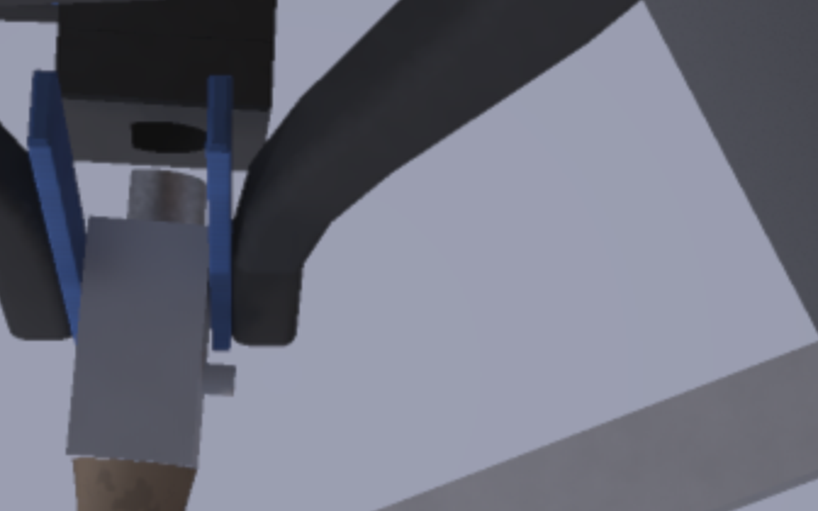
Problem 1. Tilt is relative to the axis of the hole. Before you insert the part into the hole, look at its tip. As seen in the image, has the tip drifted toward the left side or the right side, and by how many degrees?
The right side, 1.8 degrees
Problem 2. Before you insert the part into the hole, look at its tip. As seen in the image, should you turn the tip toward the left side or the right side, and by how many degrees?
The left side, 1.8 degrees
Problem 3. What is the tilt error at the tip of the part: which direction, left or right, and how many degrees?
Right, 1.8°
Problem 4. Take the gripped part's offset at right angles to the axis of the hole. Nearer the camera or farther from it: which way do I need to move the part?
Farther from it.
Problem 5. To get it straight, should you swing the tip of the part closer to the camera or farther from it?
farther
